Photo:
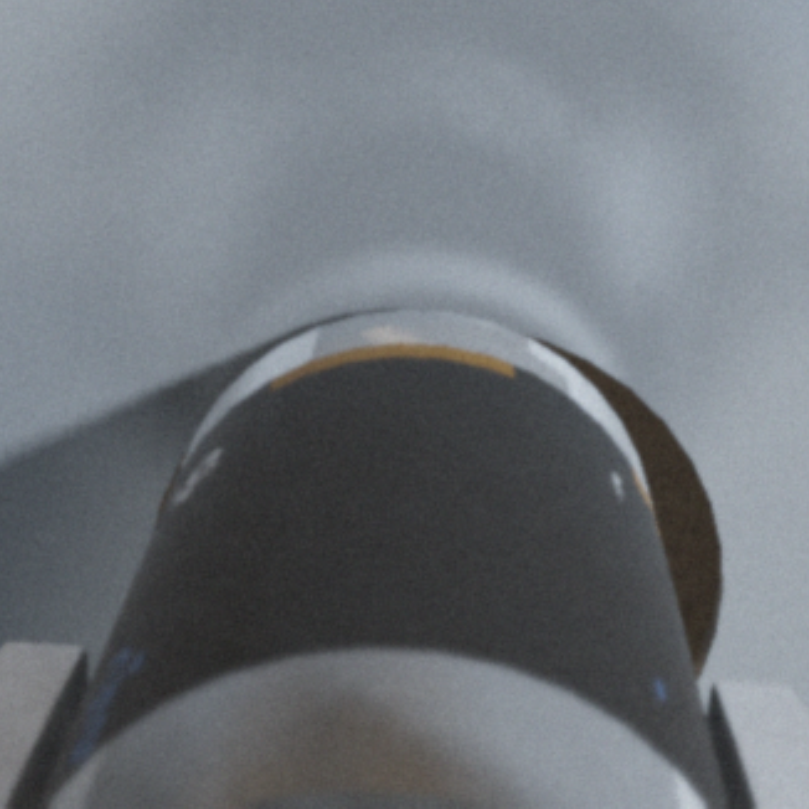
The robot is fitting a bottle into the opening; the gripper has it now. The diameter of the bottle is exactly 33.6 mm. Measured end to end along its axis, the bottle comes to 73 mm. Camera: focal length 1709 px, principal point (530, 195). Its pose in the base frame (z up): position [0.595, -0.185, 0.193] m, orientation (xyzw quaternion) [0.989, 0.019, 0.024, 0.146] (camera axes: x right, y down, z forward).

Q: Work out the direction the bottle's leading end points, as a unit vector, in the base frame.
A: [0.01, -0.06, -1.00]

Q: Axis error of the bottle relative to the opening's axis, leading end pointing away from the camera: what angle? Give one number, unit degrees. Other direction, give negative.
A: 3

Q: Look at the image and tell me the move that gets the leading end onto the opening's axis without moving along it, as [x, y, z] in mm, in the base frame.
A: [1.9, -5.6, 0.0]

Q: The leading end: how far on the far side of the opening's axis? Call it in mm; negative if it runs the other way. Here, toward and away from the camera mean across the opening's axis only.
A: -5.6

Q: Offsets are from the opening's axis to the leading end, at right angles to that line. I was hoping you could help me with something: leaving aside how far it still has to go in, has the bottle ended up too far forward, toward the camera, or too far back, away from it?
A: forward

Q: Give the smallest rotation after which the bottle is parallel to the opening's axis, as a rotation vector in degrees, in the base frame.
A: [3, 1, 0]

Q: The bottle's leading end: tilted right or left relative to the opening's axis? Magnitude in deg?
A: 1 degree right

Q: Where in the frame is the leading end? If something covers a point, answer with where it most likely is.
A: (413, 527)

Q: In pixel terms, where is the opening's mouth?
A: (437, 590)

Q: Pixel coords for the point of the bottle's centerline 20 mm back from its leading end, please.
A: (403, 669)

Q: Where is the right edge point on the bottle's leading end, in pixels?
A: (620, 533)

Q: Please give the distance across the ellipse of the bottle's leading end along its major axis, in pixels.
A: 416

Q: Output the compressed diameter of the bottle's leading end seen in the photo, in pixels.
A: 382

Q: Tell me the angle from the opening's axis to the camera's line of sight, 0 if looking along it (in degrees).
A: 30

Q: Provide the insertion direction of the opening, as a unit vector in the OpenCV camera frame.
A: [-0.04, -0.29, 0.96]

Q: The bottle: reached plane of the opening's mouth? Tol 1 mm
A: Yes

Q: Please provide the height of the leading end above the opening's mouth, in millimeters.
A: 1.0

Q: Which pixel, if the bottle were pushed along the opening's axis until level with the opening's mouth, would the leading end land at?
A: (413, 520)
